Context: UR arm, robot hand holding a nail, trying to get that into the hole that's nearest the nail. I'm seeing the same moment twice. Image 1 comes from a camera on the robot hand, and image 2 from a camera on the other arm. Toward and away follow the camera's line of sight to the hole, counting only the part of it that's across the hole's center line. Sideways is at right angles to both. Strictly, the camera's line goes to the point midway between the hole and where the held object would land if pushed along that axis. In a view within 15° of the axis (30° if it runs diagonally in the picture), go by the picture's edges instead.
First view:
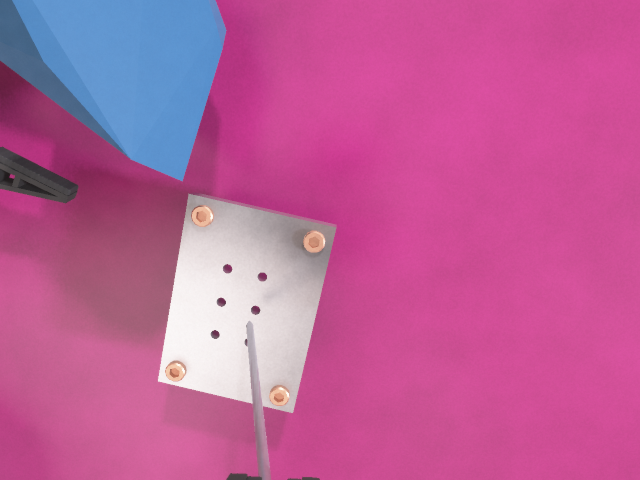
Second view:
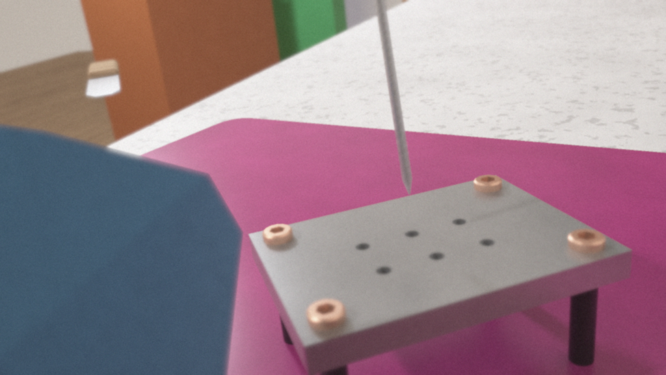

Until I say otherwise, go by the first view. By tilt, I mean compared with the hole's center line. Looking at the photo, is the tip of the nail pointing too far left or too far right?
It's pointing too far left.
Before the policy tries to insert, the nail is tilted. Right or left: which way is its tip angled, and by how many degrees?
Left, 15 degrees
